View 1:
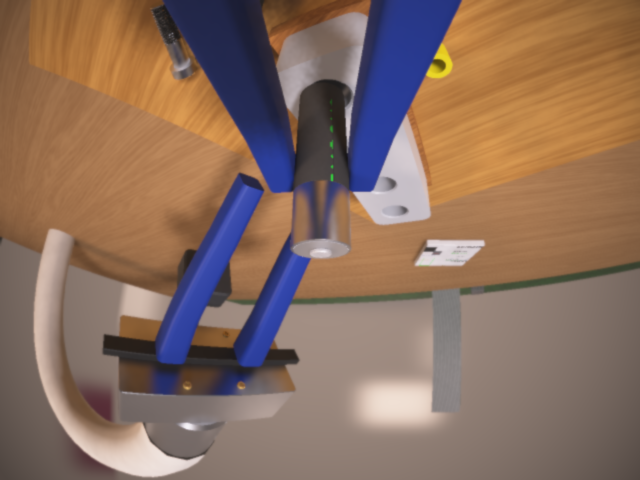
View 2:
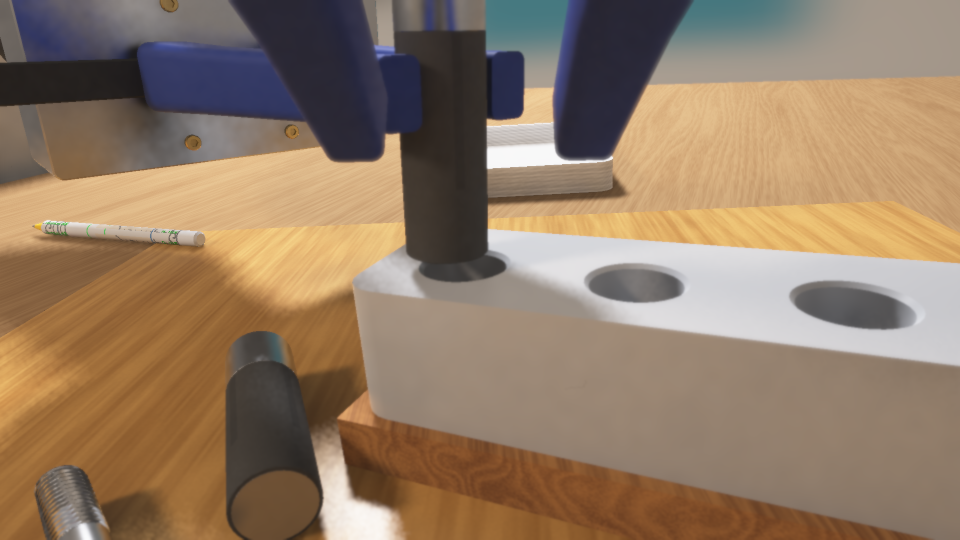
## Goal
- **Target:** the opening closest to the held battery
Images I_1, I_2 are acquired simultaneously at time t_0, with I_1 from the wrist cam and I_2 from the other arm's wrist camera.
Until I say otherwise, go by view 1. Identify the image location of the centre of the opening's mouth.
(329, 97)
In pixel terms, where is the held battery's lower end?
(322, 98)
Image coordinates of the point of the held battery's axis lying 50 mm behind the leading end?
(321, 205)
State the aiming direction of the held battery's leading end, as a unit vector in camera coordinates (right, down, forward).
[0.00, -0.94, 0.34]
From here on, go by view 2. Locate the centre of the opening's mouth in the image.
(464, 264)
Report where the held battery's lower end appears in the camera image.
(447, 251)
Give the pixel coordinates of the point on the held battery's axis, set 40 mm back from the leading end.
(440, 63)
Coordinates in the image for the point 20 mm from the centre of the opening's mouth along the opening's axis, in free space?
(457, 177)
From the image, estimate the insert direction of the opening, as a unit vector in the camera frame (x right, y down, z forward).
[0.06, 0.93, 0.36]
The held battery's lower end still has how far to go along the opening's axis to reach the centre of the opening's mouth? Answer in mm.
3 mm
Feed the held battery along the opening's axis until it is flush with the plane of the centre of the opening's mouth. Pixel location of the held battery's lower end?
(448, 265)
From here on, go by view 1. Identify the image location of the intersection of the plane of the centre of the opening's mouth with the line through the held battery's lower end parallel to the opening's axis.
(322, 93)
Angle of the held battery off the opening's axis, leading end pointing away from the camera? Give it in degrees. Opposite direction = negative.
-1
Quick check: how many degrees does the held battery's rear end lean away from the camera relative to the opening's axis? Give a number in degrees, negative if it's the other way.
1
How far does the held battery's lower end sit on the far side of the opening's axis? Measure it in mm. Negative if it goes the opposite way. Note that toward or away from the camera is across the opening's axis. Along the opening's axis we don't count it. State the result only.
-2
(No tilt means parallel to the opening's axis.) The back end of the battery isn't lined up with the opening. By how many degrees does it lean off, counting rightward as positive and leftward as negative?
+3°
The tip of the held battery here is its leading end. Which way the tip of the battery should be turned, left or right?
It should be turned to the right.
